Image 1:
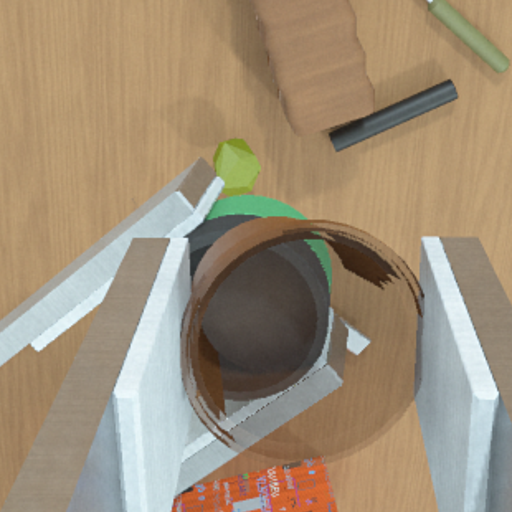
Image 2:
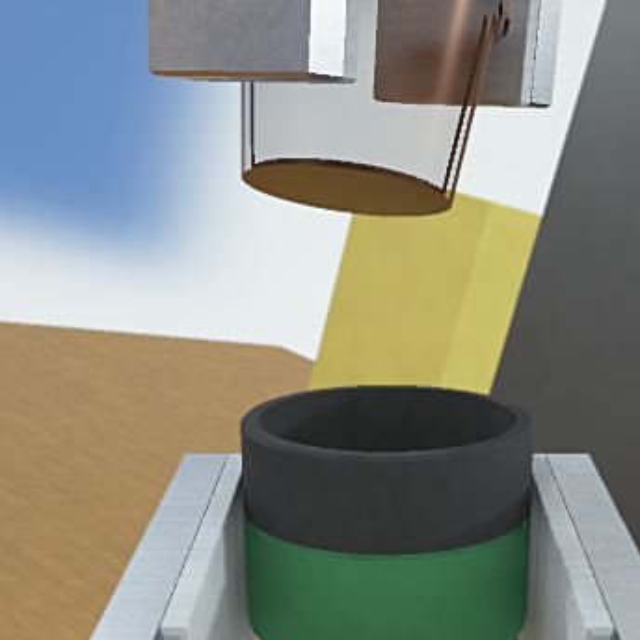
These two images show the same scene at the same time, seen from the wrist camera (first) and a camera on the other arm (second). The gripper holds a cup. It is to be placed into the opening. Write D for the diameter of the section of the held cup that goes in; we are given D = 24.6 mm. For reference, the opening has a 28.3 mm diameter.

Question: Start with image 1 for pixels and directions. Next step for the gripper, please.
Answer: Tilt the cup's rear end 14° to the left and 8° further from the camera, pivoting on its leading end. Shift the cup 4.8 mm to the left and 14.5 mm further from the camera. Then slide it straight in.
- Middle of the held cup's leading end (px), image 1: [273, 298]
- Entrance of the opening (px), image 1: [236, 318]
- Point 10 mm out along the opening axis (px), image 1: [229, 341]
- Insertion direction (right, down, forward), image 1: [0.09, -0.35, 0.93]
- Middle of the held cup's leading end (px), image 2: [347, 193]
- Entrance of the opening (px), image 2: [386, 416]
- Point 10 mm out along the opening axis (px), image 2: [386, 325]
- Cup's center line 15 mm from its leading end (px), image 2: [362, 61]
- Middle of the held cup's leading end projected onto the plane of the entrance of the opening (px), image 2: [349, 386]
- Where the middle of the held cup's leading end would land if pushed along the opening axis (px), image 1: [284, 249]
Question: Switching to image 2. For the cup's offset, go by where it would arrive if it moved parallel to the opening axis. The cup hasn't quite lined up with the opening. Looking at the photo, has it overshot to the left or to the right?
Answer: It has overshot to the left.
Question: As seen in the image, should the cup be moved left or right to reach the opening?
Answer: Right
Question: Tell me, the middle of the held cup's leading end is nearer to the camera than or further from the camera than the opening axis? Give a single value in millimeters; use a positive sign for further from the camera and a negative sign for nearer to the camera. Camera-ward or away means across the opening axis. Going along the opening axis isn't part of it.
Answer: +14.7
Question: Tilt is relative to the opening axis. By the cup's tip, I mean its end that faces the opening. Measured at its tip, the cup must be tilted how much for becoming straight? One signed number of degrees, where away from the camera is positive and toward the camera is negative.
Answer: +15°
